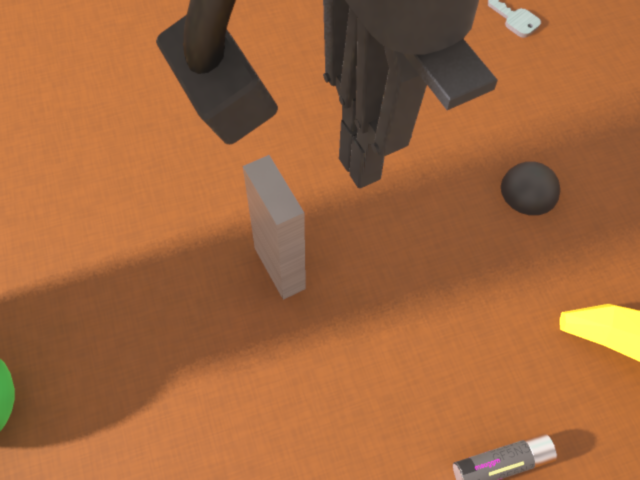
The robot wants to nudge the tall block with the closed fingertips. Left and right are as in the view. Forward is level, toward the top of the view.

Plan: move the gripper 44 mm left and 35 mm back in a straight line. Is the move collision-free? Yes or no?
No
